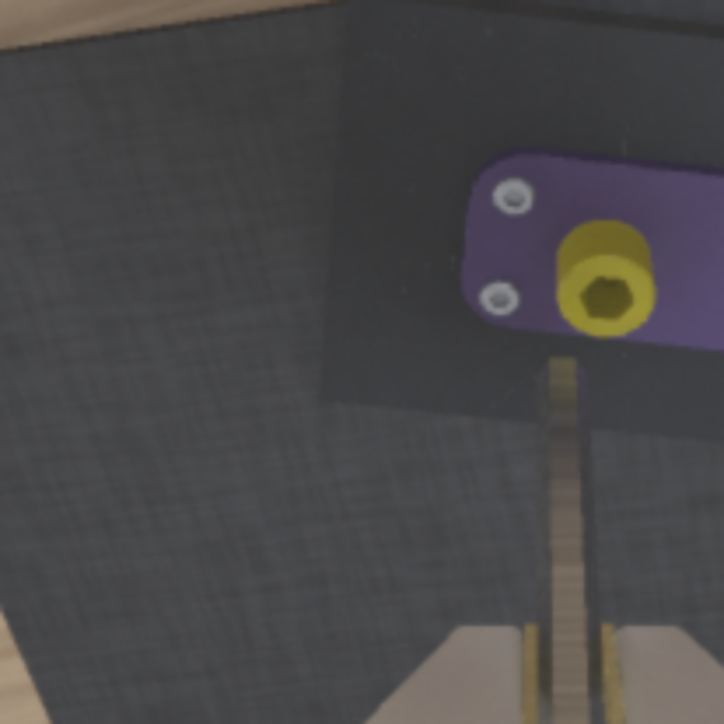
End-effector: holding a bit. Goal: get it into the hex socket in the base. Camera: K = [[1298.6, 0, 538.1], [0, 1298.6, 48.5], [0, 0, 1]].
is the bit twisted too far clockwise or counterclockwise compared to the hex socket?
counterclockwise
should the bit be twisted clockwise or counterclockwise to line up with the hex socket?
clockwise
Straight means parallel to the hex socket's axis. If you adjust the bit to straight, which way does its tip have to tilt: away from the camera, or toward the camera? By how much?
Away from the camera, 2 degrees
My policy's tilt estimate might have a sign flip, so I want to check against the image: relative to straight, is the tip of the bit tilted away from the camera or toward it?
The tip is tilted toward the camera.
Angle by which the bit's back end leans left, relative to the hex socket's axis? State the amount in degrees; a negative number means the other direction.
0
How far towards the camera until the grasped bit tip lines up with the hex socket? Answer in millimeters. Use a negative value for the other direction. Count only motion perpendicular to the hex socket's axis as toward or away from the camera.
8.6
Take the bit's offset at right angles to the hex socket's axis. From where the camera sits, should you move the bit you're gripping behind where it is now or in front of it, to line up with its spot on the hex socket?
In front
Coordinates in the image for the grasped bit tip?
(562, 374)
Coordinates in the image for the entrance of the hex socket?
(606, 298)
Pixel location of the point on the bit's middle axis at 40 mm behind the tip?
(569, 651)
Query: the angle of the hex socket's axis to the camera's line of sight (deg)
35°
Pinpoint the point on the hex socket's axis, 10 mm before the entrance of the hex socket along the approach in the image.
(610, 348)
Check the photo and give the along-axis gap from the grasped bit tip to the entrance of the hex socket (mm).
3.4 mm
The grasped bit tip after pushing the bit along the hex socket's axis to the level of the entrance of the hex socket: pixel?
(561, 357)
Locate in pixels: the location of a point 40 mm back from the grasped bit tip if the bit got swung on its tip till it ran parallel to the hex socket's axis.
(568, 640)
